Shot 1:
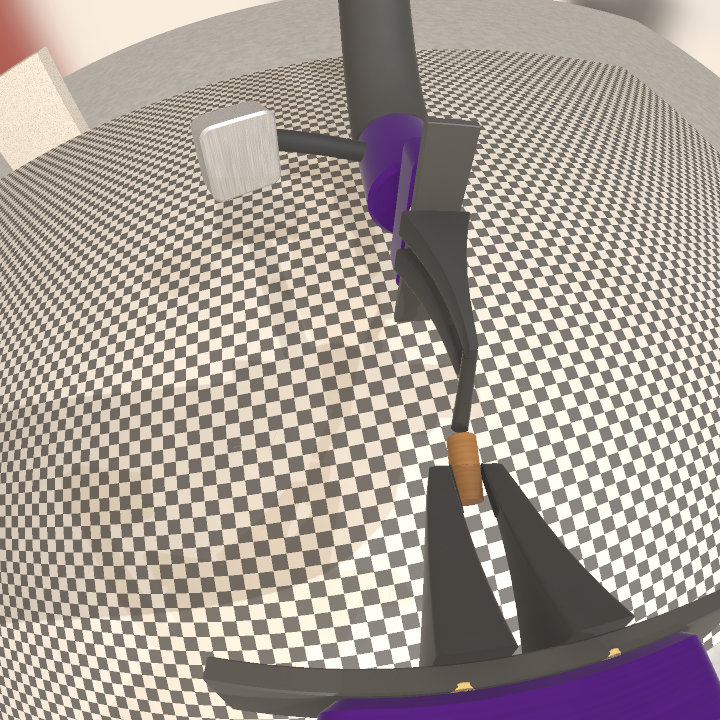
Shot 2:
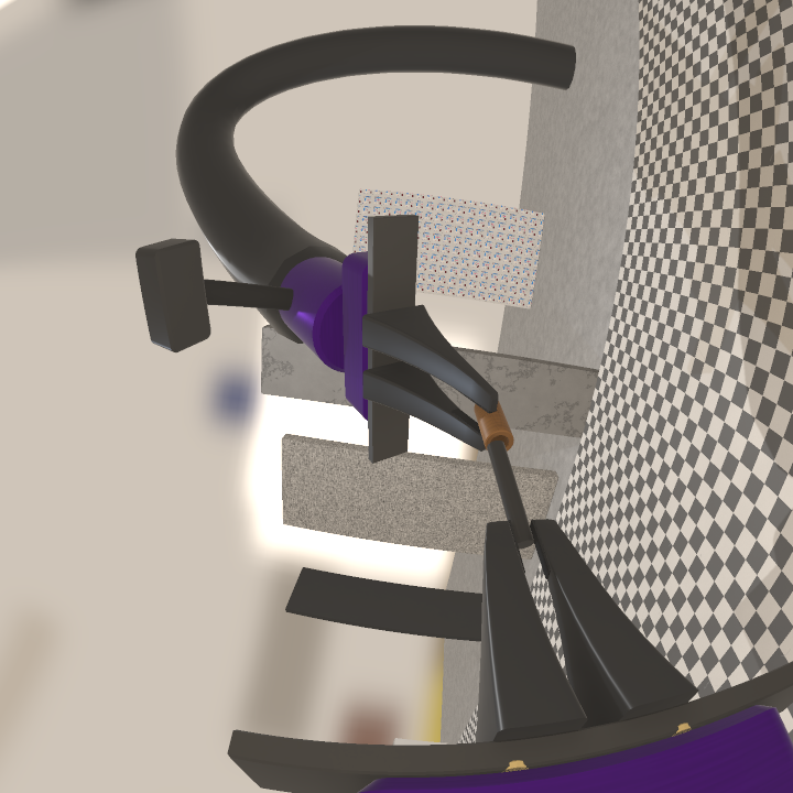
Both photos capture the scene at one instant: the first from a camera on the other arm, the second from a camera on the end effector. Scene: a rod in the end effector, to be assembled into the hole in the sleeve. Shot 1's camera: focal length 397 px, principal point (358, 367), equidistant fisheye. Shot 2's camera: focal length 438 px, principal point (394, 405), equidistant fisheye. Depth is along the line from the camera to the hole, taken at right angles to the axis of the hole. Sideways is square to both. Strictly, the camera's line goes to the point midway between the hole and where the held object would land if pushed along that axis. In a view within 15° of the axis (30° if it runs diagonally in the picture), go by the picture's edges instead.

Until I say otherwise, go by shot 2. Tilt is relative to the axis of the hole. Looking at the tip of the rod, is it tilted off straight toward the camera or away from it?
Toward

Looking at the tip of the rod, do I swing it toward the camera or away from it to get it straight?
Away

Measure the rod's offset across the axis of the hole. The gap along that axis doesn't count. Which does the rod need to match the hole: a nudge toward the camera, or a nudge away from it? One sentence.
It needs a nudge away from the camera.
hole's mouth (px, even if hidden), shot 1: (461, 437)
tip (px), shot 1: (459, 428)
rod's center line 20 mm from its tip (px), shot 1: (465, 384)
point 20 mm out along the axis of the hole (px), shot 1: (454, 389)
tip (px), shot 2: (495, 445)
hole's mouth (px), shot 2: (499, 443)
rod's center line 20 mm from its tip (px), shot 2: (510, 494)
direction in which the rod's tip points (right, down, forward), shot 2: [-0.11, -0.74, 0.67]
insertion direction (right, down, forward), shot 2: [-0.01, -0.53, 0.85]
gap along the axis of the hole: 2.7 mm
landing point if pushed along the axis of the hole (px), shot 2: (494, 441)
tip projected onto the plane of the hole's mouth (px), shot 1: (460, 435)

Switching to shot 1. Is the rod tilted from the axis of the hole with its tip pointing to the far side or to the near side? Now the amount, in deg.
10.1° to the near side
